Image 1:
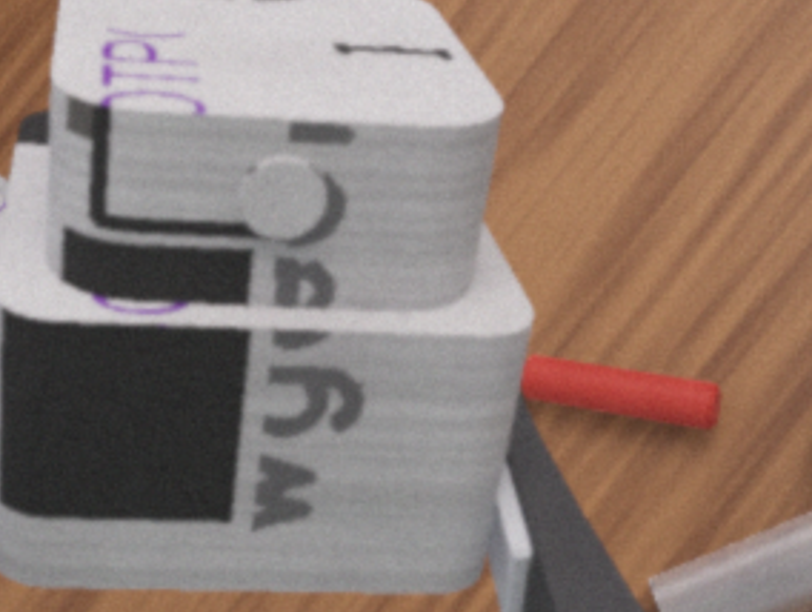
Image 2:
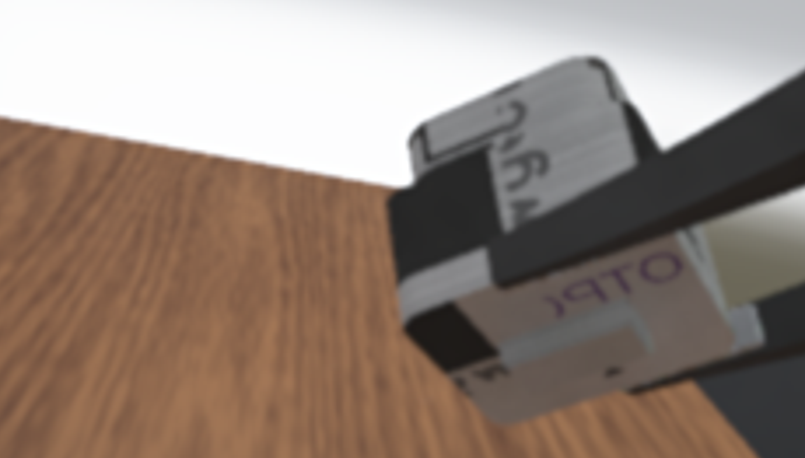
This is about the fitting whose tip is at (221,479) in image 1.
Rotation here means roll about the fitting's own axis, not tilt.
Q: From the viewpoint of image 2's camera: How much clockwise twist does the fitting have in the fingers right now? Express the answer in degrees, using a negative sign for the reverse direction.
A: 5

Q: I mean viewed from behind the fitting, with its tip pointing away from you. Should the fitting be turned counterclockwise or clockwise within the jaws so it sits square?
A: clockwise

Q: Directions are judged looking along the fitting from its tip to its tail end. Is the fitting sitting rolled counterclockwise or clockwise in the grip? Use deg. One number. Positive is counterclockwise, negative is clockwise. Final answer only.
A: -5

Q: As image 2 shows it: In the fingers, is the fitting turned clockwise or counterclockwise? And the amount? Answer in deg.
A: 5° clockwise

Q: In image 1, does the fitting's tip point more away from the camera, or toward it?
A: away
